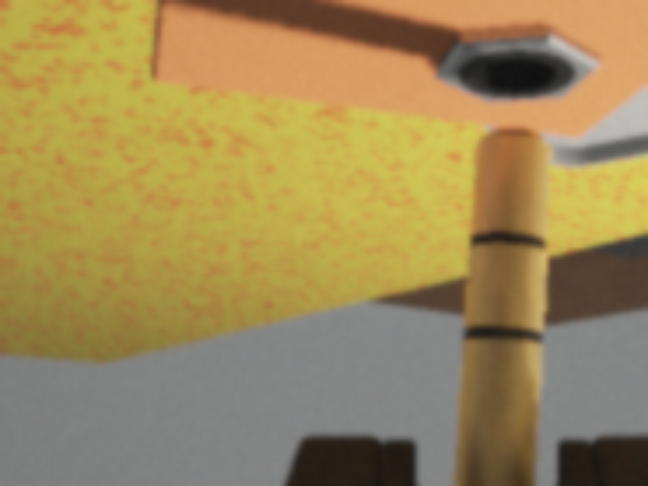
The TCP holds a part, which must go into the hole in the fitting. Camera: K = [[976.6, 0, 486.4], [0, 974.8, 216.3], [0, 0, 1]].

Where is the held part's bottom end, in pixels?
[514, 135]
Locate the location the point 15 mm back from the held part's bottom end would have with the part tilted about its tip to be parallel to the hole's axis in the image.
[515, 311]
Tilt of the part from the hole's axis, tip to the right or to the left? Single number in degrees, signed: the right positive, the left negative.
4
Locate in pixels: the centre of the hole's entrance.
[516, 75]
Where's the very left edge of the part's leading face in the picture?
[488, 134]
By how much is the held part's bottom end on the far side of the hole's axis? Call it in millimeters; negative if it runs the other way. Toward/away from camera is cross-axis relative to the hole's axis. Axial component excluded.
0.2
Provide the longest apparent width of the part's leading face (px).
52
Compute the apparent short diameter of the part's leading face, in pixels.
16
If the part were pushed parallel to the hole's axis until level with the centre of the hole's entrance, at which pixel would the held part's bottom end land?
[513, 76]
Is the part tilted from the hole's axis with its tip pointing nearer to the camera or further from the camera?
Nearer
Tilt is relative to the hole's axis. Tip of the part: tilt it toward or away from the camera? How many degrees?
Away, 2°
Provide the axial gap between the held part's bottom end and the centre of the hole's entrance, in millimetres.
5.4
